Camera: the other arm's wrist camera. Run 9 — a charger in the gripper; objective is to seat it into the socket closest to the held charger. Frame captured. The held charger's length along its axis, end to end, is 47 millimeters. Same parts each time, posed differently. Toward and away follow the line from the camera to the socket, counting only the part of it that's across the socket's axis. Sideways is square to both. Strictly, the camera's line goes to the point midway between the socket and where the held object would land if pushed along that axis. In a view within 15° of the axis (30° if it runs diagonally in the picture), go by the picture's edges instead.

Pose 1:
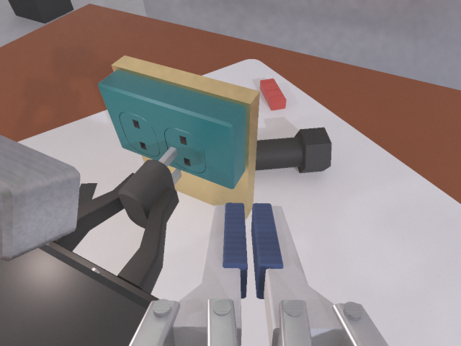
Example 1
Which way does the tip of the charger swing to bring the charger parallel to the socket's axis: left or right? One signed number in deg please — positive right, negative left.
0
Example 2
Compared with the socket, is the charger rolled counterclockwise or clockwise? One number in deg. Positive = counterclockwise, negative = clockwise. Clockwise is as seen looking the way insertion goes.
0

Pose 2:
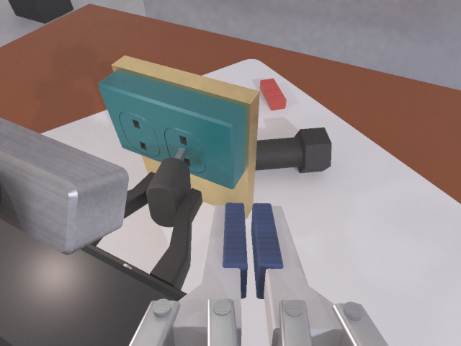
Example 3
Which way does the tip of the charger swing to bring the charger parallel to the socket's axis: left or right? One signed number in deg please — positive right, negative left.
9
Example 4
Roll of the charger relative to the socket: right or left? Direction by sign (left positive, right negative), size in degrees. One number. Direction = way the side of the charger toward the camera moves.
0

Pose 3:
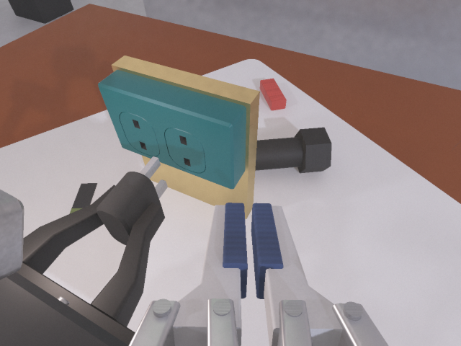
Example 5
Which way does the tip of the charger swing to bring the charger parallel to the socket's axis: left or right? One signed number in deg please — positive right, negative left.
2
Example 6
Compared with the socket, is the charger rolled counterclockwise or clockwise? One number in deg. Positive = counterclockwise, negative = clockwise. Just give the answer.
2

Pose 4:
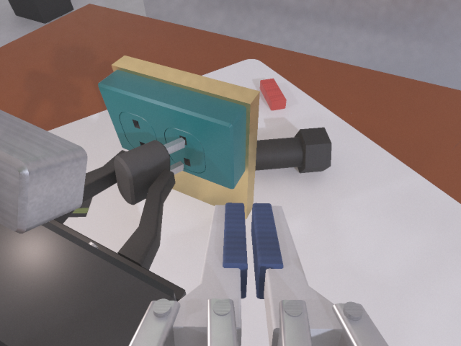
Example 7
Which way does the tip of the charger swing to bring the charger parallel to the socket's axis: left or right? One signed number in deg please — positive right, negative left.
-22
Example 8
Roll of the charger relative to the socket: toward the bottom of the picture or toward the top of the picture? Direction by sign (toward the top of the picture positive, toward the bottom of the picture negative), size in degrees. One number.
-5
